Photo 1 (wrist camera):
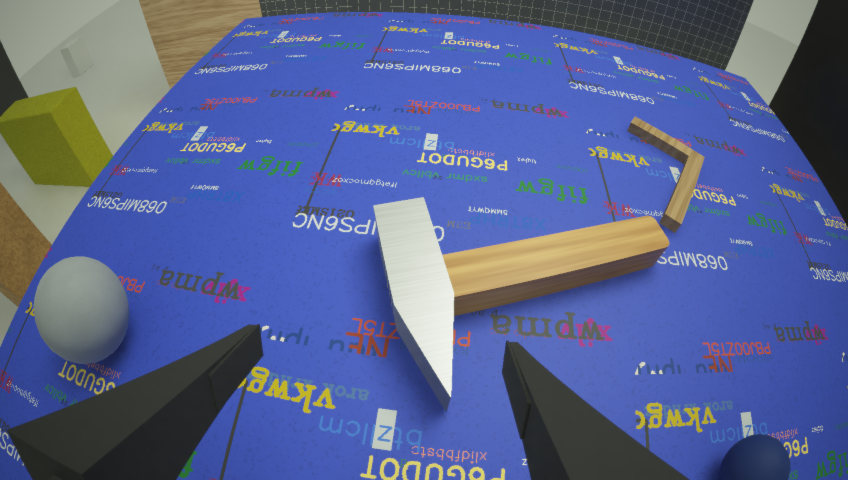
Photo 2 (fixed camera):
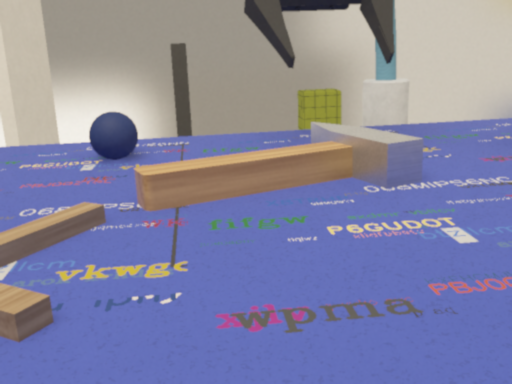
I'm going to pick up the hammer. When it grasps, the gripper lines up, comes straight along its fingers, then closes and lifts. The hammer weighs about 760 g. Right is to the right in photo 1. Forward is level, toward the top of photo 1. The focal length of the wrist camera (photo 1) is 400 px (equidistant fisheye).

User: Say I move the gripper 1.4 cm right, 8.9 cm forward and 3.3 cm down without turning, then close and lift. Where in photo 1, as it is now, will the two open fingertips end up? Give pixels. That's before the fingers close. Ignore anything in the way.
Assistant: (343, 212) and (500, 219)

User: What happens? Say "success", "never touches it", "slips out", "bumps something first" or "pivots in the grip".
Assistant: never touches it
